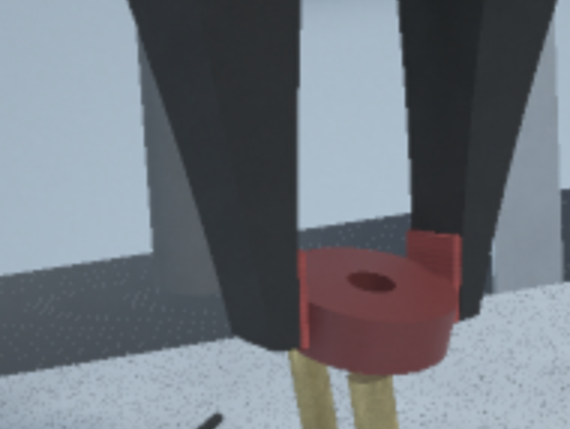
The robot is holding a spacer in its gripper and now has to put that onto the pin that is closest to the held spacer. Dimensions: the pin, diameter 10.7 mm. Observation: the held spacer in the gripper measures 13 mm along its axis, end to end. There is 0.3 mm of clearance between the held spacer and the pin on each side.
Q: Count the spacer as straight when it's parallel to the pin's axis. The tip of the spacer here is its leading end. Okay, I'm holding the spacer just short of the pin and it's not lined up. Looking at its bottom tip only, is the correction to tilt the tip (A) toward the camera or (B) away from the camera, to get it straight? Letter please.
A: A
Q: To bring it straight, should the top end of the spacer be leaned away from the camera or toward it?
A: Lean it 7 degrees away from the camera.
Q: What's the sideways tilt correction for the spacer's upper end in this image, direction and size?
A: Left, 16°
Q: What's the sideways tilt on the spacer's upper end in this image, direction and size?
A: Right, 16°
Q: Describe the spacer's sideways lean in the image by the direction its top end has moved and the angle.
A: Right, 16°
